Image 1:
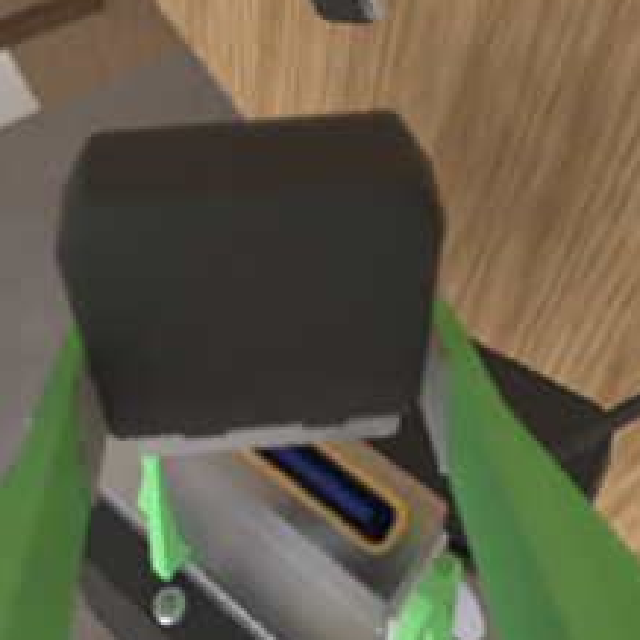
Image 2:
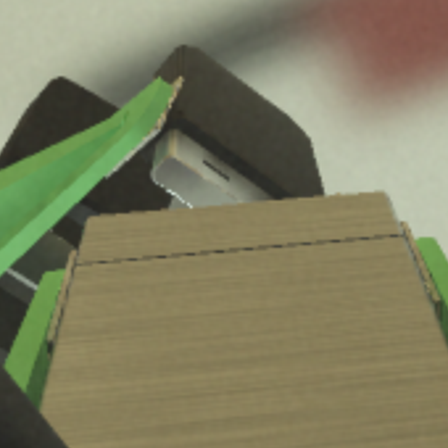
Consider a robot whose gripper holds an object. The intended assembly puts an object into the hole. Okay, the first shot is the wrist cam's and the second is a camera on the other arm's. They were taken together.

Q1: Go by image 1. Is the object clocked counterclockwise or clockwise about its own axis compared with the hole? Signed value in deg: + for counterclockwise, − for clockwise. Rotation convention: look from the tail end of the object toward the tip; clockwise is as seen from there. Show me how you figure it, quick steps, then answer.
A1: Across its tip, its midline runs from [133, 437] to [396, 414]
Matched to the hole, that would run from [169, 351] to [376, 510]
So it's rolled about 43° counterclockwise
Answer: 43
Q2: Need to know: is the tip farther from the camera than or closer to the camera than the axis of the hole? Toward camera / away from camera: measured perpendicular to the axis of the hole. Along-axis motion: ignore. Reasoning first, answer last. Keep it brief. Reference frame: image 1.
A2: Image 1: tip at [265, 425], hole at [288, 452]
Image 2: tip at [241, 222], hole at [242, 250]
Let g be the gap along the axis, d the offset away from image 1's camera, and s the offset to the right in image 1
s ≈ -2.3 mm
In image 1 it looks 2.5 mm out along the axis: 0.41 g + 0.91 d + 0.02 s = 2.5
In image 2 it looks 0.1 mm across the axis (right is positive): 0.66 d - 0.75 s = 0.1
Solving: g = 11.7 mm, d = -2.5 mm
Answer: closer
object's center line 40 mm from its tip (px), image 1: [248, 178]
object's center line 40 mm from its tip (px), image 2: [232, 103]
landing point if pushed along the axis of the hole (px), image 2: [244, 276]
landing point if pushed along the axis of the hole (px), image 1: [269, 476]
